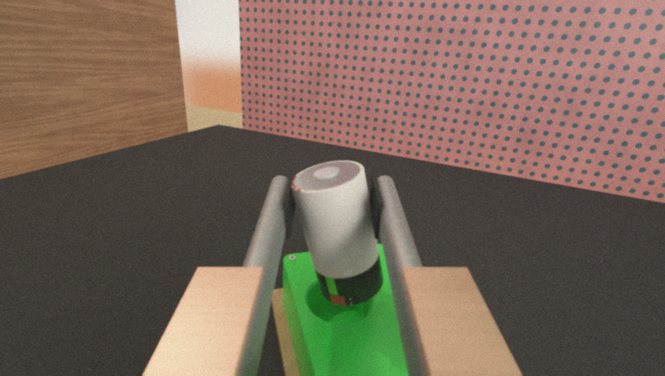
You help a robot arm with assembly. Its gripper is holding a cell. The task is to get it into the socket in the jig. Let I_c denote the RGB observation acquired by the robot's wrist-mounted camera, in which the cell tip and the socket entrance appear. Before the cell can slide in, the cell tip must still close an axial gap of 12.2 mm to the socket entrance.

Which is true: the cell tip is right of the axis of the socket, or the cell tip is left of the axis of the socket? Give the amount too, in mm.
Right, 5.6 mm
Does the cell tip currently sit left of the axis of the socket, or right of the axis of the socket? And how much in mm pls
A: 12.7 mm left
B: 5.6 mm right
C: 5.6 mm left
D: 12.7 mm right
B
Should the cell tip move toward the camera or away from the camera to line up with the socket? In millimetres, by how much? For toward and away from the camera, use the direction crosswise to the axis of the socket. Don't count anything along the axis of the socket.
Away, 1.0 mm
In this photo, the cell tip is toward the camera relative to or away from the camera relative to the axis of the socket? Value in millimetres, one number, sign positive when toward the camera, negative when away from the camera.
1.0
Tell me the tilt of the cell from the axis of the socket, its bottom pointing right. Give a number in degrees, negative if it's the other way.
16
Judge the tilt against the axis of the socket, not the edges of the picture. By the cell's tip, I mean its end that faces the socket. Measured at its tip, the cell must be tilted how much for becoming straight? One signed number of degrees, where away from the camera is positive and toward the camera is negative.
-4°
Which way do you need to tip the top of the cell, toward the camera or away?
away
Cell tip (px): (351, 281)
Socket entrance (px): (339, 297)
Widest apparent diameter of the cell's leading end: 64 px
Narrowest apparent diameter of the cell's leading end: 43 px
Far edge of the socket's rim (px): (341, 277)
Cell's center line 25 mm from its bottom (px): (342, 242)
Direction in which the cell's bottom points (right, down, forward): [0.20, 0.89, 0.41]
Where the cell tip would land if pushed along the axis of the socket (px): (349, 300)
